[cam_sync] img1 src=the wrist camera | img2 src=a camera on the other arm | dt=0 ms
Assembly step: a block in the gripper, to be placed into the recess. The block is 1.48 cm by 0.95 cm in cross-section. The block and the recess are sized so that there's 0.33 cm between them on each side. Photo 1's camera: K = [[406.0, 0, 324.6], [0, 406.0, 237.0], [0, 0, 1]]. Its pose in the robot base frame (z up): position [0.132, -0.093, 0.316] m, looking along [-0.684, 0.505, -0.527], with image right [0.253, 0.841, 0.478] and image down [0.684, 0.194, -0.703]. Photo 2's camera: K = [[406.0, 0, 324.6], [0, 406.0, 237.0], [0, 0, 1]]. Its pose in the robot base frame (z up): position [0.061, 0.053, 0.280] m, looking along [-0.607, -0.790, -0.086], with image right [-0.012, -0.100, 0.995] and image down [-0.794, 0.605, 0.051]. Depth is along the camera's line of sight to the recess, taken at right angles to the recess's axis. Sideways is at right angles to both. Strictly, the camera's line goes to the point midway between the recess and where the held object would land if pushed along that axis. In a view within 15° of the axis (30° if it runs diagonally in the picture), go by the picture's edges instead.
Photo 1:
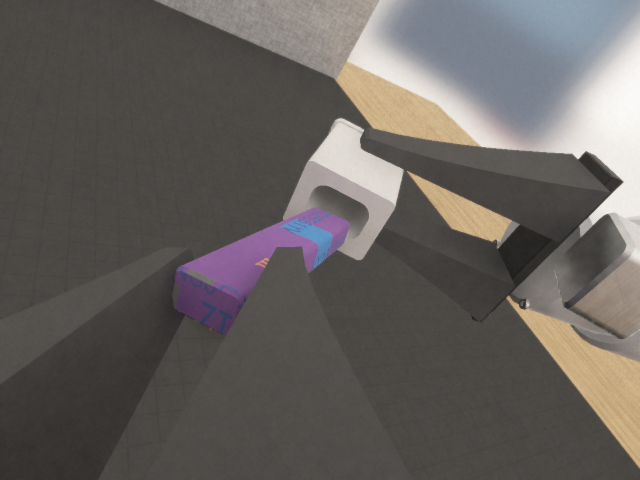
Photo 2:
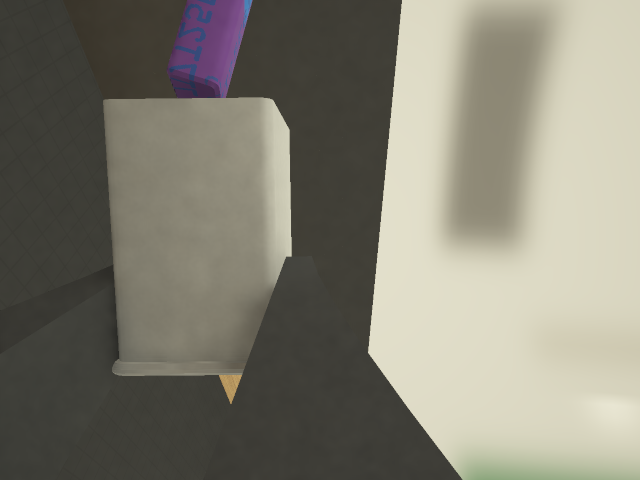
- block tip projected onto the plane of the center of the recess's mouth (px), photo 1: [330, 219]
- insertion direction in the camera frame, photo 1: [0.25, -0.52, 0.82]
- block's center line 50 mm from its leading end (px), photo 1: [256, 270]

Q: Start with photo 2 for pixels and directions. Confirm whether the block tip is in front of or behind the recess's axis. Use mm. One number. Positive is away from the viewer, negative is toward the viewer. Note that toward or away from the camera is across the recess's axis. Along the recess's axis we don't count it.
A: 1.5
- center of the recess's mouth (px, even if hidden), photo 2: [213, 118]
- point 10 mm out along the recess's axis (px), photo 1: [329, 227]
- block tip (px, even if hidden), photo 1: [327, 226]

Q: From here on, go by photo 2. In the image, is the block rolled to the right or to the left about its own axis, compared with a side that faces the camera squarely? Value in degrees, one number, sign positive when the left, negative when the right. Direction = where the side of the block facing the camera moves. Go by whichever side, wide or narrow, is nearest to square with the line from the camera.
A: 11.9
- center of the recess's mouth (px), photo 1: [336, 213]
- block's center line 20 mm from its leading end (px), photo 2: [222, 2]

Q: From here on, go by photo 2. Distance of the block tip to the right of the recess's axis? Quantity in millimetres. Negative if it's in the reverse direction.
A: -3.1
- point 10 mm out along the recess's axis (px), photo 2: [211, 65]
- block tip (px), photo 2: [195, 95]
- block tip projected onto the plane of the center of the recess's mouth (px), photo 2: [196, 119]

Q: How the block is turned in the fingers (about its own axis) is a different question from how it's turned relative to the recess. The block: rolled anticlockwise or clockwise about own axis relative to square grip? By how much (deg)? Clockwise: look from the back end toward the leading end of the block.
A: clockwise, 19.5°

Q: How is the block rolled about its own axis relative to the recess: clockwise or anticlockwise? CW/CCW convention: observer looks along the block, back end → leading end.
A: anticlockwise

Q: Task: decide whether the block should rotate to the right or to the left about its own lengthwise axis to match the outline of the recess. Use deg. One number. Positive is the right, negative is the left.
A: -10.5

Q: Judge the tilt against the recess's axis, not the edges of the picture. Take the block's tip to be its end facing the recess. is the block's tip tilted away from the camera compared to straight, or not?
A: no

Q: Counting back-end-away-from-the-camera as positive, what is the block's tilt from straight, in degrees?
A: 7.9 degrees
